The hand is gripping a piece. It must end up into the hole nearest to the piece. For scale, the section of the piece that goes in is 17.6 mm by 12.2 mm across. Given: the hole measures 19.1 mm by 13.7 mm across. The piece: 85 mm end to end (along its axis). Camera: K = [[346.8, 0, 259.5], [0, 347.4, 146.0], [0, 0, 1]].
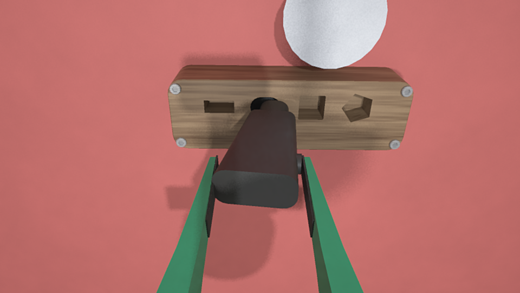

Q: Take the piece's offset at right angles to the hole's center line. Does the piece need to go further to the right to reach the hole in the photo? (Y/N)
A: N

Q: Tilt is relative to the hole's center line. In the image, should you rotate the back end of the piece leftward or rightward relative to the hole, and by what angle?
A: Rightward, 8°
